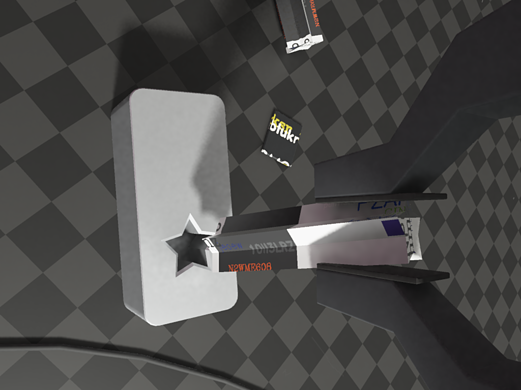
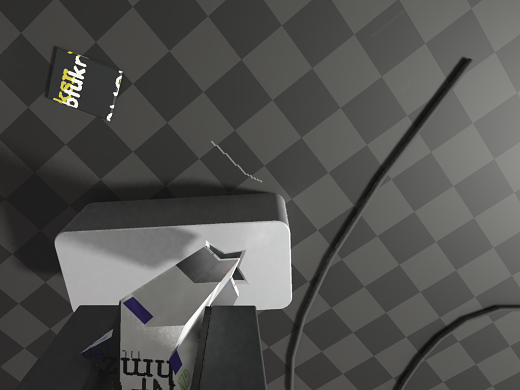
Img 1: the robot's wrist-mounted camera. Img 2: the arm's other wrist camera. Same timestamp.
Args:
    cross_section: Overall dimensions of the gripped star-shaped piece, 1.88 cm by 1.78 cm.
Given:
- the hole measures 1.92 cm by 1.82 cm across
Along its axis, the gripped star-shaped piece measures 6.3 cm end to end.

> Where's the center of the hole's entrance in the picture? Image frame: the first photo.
(192, 247)
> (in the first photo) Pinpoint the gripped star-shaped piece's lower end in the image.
(222, 246)
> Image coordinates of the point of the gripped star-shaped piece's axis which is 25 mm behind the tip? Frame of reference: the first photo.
(284, 241)
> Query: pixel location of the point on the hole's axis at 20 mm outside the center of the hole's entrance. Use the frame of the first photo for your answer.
(218, 250)
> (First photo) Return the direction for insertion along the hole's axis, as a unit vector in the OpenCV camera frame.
[-0.55, 0.04, 0.84]
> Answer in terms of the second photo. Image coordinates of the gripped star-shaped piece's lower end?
(214, 275)
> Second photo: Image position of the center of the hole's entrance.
(220, 268)
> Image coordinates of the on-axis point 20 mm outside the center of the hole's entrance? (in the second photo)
(214, 303)
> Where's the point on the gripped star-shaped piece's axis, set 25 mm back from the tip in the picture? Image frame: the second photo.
(195, 296)
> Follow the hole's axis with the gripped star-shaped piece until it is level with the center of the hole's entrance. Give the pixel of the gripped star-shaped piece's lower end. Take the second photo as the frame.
(218, 255)
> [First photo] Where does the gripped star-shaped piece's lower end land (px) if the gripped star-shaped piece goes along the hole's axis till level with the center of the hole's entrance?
(206, 244)
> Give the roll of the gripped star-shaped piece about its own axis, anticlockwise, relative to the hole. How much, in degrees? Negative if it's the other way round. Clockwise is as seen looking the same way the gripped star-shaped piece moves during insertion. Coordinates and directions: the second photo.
-4
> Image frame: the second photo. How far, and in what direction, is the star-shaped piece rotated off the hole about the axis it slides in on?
4 degrees clockwise
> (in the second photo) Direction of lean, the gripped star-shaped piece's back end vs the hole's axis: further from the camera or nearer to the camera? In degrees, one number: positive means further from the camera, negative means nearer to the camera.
-19
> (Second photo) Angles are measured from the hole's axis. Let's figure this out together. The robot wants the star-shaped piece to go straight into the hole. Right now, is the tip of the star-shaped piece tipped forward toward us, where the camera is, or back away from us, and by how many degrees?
Back away from us, 19 degrees.
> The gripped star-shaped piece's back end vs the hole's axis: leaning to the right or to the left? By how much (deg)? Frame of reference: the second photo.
9 degrees left
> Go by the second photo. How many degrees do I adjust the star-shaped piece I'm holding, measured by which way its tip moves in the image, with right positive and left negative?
-9°
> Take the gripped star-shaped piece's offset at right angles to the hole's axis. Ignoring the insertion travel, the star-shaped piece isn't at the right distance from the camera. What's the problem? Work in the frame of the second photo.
It's too close to the camera.
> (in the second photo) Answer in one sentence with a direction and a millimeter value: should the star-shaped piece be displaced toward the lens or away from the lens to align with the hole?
It should be displaced 5.3 mm away from the lens.
